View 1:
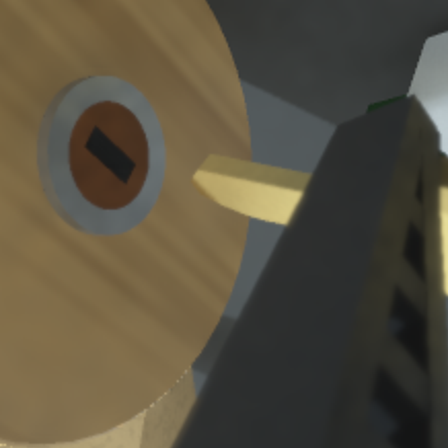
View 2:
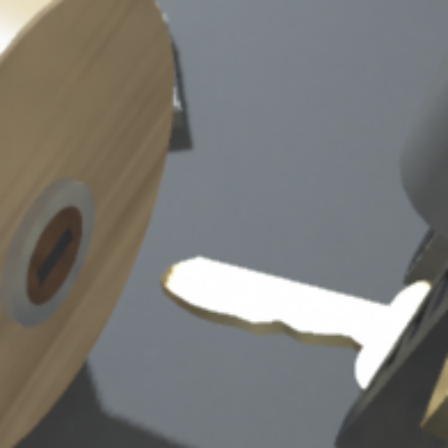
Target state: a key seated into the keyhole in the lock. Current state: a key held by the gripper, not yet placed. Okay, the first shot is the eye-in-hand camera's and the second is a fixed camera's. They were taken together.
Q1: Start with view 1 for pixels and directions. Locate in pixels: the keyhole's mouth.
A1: x=110, y=155

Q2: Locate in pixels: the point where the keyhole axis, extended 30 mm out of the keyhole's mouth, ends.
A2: x=315, y=149

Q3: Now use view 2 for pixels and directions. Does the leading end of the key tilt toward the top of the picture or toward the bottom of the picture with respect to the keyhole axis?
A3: down

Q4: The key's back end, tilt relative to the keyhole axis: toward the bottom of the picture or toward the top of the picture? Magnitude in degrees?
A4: 6 degrees up

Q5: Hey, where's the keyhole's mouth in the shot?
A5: x=54, y=255

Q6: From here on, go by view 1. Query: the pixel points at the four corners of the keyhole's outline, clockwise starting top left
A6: x=95, y=125, x=135, y=164, x=125, y=185, x=83, y=146

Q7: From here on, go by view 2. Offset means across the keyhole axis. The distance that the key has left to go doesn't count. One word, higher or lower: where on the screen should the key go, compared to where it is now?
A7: lower

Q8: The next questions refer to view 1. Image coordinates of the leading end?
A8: x=201, y=179

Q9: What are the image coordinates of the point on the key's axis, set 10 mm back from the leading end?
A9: x=265, y=194

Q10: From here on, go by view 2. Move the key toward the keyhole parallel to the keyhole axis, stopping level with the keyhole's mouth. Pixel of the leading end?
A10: x=51, y=233

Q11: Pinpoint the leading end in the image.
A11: x=165, y=280

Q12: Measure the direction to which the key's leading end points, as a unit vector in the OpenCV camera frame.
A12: [-0.88, -0.22, 0.42]

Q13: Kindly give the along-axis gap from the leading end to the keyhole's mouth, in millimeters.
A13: 16.3

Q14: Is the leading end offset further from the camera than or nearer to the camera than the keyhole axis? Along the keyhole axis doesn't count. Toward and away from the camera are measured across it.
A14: nearer

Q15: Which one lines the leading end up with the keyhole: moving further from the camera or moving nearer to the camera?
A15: further

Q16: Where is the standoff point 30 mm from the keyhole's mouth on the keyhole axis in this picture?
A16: x=264, y=341

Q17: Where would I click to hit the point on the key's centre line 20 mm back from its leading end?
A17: x=307, y=317

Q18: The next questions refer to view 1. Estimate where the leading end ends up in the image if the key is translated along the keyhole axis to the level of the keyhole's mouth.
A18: x=94, y=181

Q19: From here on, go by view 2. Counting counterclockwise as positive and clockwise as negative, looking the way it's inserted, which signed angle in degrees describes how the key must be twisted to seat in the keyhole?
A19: 7°

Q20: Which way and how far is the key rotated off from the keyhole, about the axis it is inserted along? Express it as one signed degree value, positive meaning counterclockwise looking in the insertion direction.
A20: -7°

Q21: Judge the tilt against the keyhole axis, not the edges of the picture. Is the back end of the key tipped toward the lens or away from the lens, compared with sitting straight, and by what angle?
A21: Toward the lens, 10°
